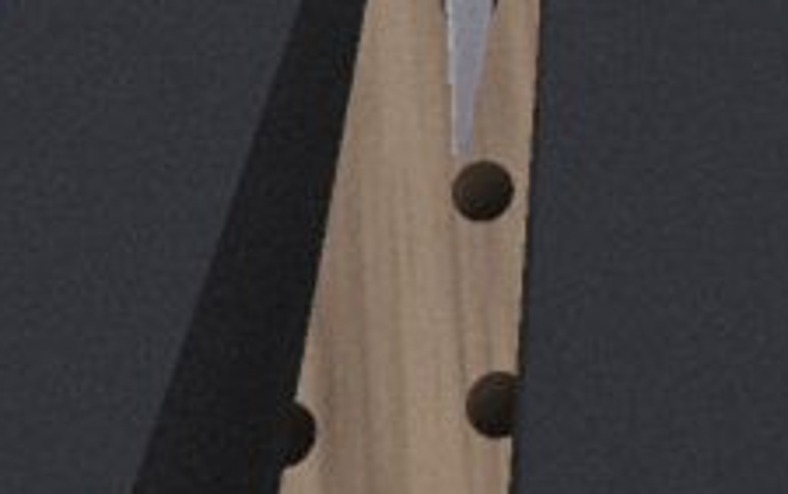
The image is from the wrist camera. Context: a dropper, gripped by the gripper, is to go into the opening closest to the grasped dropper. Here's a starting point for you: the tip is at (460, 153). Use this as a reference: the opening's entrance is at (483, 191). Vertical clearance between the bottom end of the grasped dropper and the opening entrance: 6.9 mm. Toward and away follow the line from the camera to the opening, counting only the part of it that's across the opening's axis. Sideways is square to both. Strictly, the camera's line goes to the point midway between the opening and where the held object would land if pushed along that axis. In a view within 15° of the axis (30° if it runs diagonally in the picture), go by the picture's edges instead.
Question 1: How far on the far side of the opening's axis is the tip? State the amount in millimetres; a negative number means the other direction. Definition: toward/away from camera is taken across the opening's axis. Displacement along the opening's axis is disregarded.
+2.5
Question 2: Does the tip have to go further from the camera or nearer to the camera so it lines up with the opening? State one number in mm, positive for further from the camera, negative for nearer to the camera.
-2.5
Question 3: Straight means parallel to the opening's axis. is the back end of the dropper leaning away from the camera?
yes
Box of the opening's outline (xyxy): [451, 160, 514, 223]
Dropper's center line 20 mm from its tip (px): (465, 72)
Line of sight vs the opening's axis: 15°
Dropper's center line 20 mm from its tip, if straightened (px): (431, 95)
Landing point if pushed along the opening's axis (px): (468, 171)
